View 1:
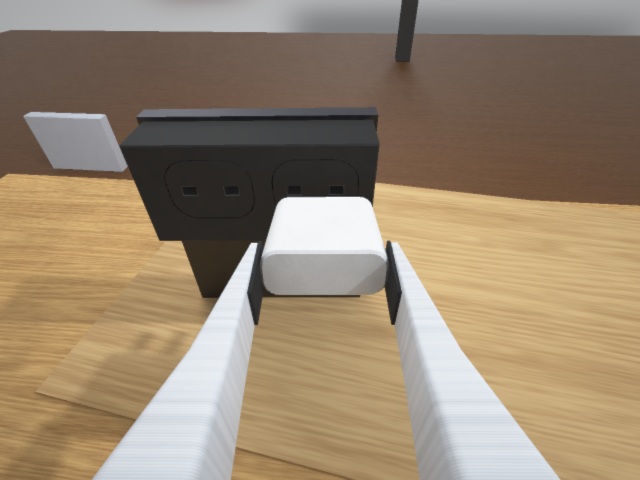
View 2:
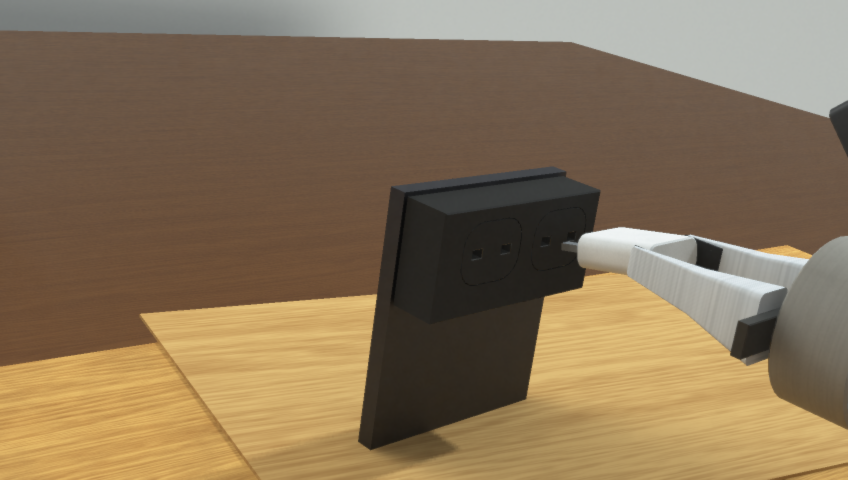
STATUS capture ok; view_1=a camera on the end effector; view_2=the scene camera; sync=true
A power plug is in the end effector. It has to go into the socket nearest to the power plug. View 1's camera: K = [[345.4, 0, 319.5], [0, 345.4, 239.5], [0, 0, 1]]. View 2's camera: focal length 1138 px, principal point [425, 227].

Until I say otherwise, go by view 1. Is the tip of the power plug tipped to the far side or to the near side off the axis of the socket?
far side
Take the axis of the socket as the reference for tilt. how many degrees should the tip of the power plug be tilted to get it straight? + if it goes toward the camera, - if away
+12°
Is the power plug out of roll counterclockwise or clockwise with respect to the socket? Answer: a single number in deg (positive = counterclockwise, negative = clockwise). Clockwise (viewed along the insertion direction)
0
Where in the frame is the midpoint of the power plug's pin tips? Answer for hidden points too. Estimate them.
[324, 200]
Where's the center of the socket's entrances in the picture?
[315, 190]
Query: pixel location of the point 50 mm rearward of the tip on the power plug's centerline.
[324, 253]
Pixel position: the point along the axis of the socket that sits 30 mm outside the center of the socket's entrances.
[314, 226]
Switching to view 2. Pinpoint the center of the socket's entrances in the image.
[559, 238]
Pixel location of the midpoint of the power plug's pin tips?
[577, 243]
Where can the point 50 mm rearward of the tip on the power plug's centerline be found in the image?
[651, 254]
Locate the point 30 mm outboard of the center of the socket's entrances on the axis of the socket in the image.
[600, 256]
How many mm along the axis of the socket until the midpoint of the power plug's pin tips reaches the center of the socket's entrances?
9.6 mm
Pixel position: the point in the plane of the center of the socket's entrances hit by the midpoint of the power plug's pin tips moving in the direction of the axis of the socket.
[564, 237]
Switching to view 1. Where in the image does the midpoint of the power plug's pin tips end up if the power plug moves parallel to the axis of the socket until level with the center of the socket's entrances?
[324, 190]
